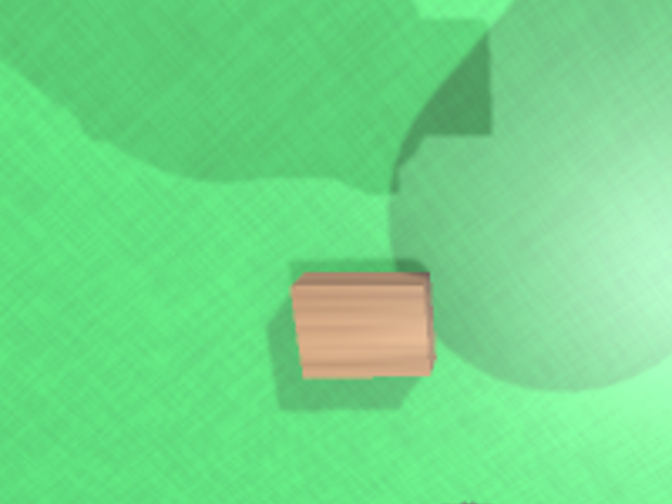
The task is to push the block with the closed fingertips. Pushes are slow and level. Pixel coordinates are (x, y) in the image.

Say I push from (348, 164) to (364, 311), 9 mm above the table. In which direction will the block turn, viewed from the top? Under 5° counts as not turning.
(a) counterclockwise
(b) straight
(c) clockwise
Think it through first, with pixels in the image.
In the image, it goes mostly down.
The center of mass is at (367, 324).
The push's line passes through the center of mass.
Pushing down, through the center of mass, slides it with almost no turn.
Answer: b
